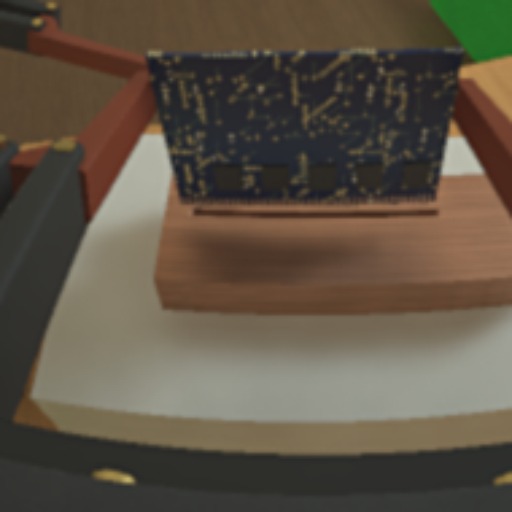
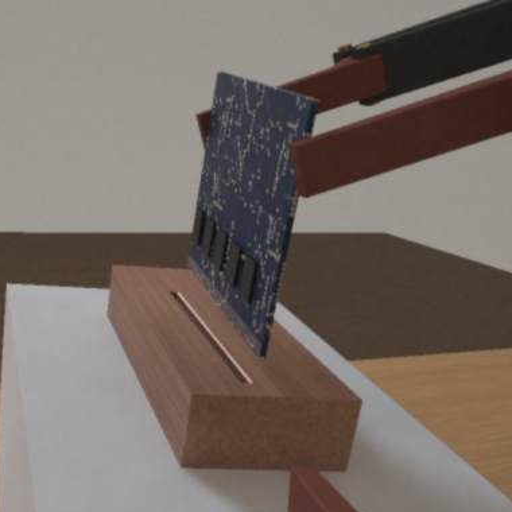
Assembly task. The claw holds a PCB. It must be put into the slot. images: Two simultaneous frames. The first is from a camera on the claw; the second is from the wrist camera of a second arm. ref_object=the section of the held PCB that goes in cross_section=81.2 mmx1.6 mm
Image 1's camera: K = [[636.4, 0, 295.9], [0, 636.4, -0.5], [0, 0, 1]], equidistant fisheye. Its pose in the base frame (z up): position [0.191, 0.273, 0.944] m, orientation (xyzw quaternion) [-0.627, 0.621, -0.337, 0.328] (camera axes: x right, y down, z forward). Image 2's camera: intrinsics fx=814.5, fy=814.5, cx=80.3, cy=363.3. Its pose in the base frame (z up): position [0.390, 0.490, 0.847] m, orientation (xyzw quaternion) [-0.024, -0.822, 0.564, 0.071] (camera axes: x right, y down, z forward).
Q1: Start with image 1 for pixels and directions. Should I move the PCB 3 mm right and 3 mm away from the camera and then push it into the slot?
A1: Not yet. Swing the PCB's top 2° right, pivoting on its leading end. Then make that move, and slide it straight in.
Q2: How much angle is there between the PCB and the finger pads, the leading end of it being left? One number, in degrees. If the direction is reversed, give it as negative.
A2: -3
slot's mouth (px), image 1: x=315, y=214
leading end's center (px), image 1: x=307, y=204
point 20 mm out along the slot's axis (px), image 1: x=318, y=176
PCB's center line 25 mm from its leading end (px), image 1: x=306, y=152
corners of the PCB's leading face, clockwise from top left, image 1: x=187, y=201, x=428, y=199, x=429, y=203, x=186, y=205
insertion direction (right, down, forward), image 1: [-0.02, 0.83, 0.56]
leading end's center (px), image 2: x=220, y=305
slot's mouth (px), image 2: x=204, y=329
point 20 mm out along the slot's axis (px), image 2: x=214, y=265
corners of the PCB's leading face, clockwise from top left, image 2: x=188, y=266, x=192, y=266, x=262, y=357, x=256, y=357
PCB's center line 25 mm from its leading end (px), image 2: x=234, y=222
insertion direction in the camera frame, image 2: [-0.09, 0.93, 0.35]
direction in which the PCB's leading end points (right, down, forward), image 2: [-0.10, 0.91, 0.39]
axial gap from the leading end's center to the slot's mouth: 9 mm
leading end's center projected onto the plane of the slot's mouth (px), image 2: x=215, y=333
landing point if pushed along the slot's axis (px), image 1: x=306, y=220
